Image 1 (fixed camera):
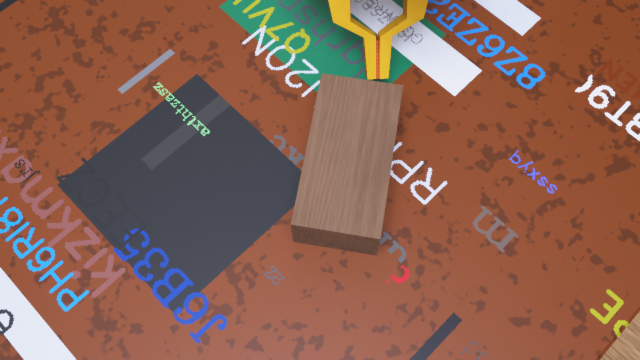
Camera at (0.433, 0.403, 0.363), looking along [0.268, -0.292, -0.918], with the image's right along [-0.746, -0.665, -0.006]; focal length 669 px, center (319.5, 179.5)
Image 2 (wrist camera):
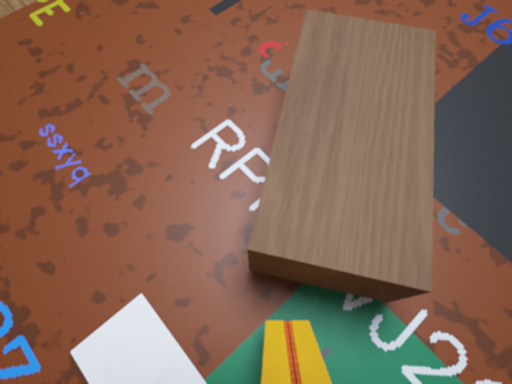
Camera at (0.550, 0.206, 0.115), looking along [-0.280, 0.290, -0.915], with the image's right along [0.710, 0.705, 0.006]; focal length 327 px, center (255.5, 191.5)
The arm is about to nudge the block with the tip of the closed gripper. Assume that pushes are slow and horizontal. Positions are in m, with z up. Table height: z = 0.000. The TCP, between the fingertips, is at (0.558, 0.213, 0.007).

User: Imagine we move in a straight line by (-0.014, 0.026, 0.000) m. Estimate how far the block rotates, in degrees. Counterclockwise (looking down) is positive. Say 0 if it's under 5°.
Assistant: 0
